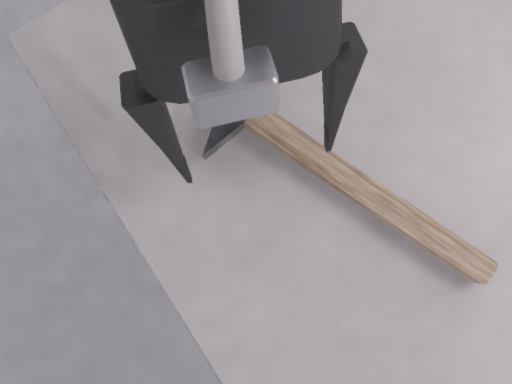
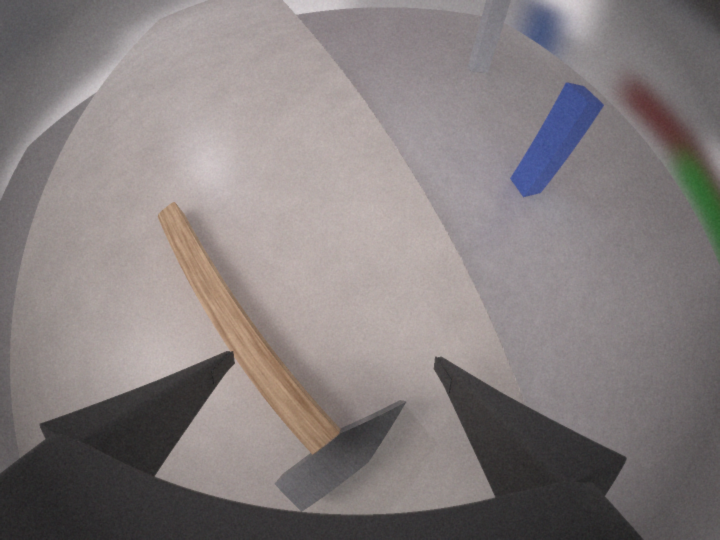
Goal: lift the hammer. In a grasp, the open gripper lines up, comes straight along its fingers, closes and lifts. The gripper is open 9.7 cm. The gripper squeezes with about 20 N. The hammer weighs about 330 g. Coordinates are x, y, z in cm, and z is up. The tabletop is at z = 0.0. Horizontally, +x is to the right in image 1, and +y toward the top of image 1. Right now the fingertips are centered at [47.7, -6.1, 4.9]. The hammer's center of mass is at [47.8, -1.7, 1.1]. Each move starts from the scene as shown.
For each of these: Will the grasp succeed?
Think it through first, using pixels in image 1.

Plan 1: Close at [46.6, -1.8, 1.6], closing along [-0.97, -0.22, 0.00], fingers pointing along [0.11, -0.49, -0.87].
Open fingertips: [184, 128] and [305, 101]
Their height above the table: 1.6 cm
Way in: clear.
The fingers overlap it by 1.0 cm from their tips.
They meet a corner or a slope.
That's too steep for friction to hold.
Answer: No

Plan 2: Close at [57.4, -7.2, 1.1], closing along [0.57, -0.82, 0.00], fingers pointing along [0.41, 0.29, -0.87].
Open fingertips: [347, 134] and [420, 236]
Their height above the table: 1.1 cm
Way in: a finger hits the hammer at [417, 240].
Answer: No

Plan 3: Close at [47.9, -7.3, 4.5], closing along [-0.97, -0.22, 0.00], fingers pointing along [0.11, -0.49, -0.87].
Open fingertips: [196, 195] and [327, 165]
Their height above the table: 4.5 cm
Way in: clear.
Between the pads: nothing. They close 4.1 cm to the side of it.
Answer: No
